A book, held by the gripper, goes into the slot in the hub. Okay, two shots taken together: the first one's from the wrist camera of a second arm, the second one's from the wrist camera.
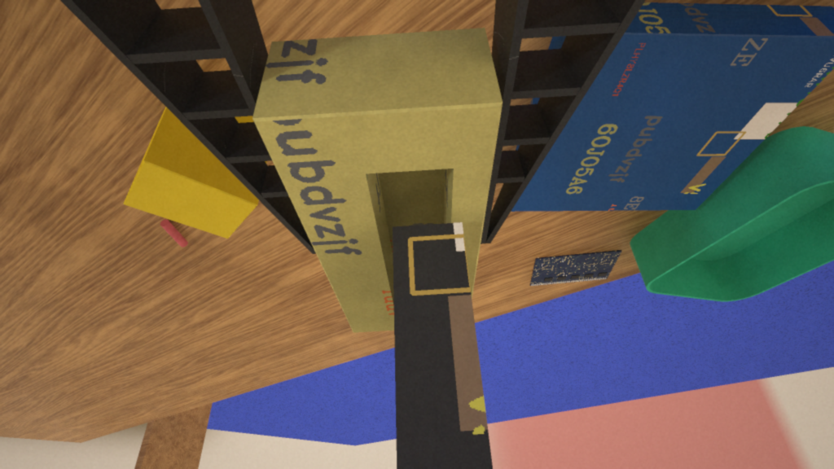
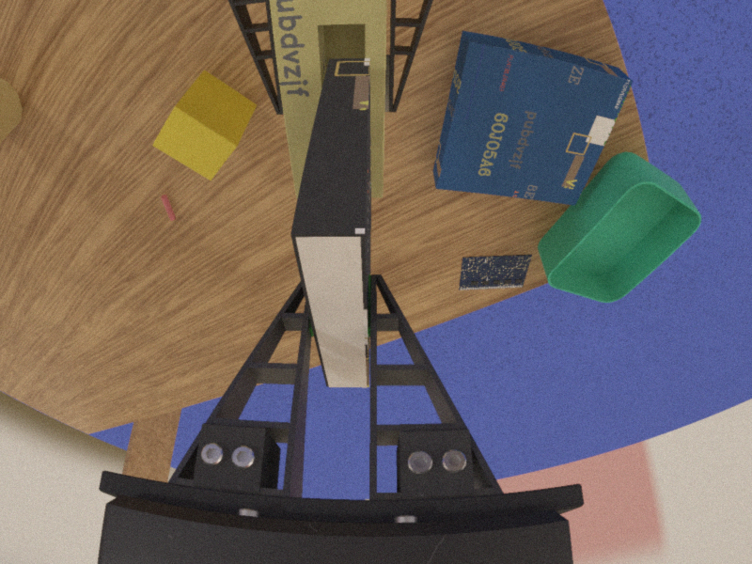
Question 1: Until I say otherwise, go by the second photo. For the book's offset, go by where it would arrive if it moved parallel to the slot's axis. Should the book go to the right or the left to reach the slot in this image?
The left
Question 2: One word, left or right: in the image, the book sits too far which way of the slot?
right
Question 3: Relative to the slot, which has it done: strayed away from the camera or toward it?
away
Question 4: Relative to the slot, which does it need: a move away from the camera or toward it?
toward
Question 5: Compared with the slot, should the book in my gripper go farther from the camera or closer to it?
It should go closer to the camera.
